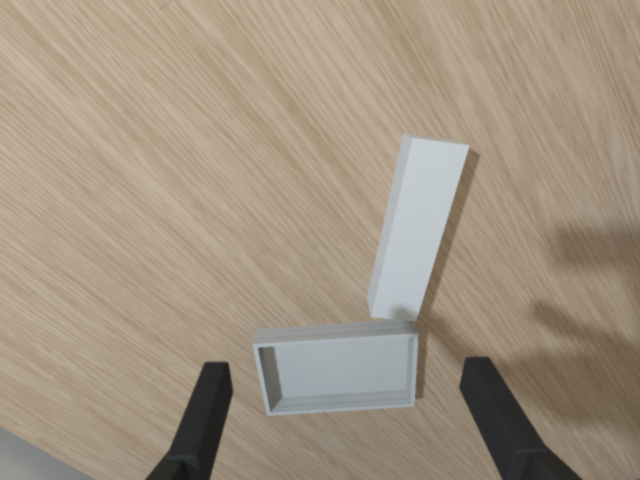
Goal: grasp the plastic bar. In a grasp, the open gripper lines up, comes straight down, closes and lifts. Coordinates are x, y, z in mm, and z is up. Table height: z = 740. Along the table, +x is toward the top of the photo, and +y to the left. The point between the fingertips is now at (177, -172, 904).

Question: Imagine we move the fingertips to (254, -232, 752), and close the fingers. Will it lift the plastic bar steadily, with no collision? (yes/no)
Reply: no

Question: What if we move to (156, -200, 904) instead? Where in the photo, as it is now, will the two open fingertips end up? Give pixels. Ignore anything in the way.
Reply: (304, 414) and (518, 410)

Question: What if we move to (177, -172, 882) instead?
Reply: (242, 338) and (442, 335)

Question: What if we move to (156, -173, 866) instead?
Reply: (254, 350) and (426, 346)

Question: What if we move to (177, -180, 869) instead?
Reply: (264, 319) and (448, 316)

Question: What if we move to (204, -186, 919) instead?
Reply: (256, 352) and (538, 347)

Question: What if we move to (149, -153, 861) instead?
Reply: (220, 354) and (385, 351)

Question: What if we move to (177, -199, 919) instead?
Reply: (301, 410) and (556, 405)
